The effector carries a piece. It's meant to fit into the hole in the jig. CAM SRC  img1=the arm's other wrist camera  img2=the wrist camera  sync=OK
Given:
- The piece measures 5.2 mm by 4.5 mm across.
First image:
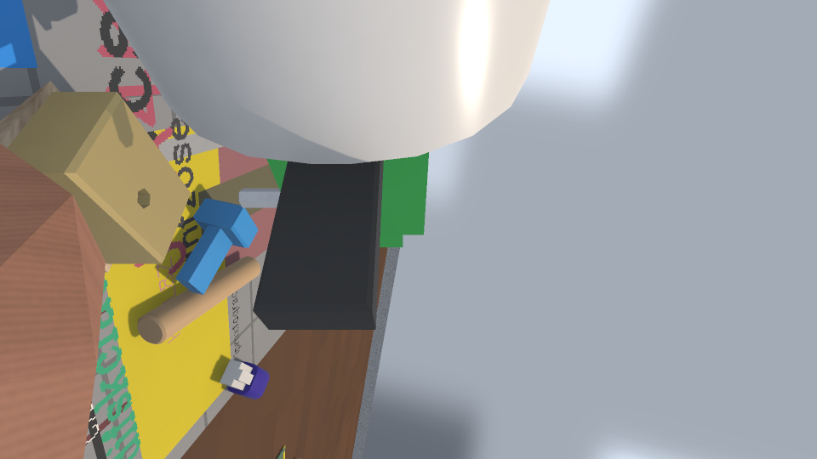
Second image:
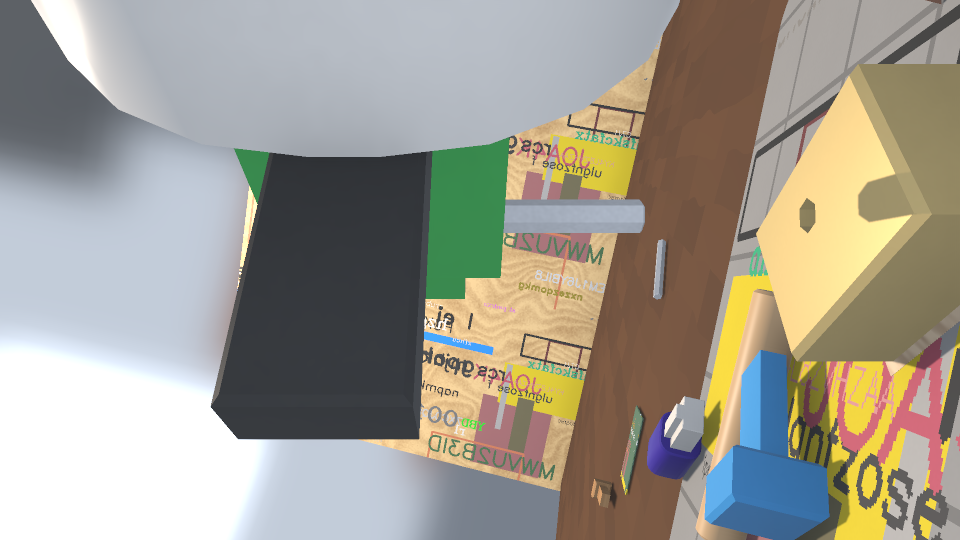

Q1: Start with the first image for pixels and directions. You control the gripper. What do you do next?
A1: It's lined up and straight, so slide it straight in.
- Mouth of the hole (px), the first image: (144, 198)
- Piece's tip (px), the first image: (241, 198)
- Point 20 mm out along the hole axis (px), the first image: (220, 198)
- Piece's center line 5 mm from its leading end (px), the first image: (260, 198)
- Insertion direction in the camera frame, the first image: [-1.00, 0.00, 0.00]
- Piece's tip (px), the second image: (641, 216)
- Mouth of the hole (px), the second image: (807, 215)
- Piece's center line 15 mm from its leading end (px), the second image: (544, 216)
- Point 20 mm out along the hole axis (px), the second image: (677, 215)
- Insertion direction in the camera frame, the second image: [1.00, 0.00, 0.00]
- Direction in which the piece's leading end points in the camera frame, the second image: [1.00, 0.00, 0.00]
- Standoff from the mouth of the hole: 25.6 mm
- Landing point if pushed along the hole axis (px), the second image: (807, 216)
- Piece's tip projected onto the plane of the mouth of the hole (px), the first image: (144, 198)
